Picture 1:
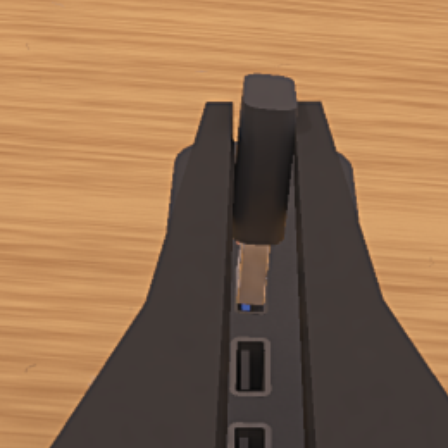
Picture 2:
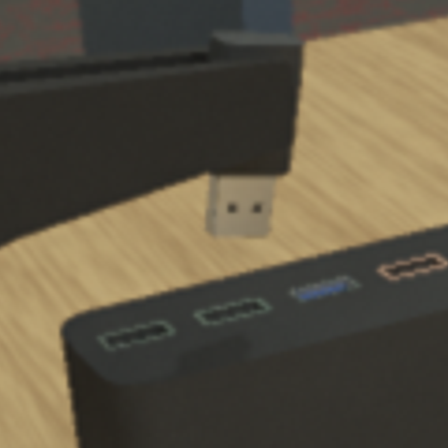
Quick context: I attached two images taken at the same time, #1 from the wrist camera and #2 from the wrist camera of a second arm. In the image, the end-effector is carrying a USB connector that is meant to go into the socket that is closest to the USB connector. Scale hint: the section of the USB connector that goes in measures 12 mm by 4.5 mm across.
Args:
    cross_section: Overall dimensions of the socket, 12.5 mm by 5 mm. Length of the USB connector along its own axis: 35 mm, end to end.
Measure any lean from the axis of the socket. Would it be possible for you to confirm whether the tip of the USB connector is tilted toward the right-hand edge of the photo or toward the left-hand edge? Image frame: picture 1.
It is tilted toward the left-hand edge.
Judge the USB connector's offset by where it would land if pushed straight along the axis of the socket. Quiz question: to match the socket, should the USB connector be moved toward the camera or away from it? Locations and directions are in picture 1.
Toward it
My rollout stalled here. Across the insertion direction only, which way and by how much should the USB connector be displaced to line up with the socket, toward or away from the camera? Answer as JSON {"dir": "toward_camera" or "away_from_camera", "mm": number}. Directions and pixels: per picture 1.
{"dir": "toward_camera", "mm": 2}
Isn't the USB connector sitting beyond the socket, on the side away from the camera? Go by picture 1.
Yes
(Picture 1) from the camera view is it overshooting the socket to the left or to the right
to the left
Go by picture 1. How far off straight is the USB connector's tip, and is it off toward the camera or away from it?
11°, toward the camera
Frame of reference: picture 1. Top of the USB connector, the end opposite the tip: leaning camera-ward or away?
Away
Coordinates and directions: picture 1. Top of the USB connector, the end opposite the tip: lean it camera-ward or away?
Camera-ward
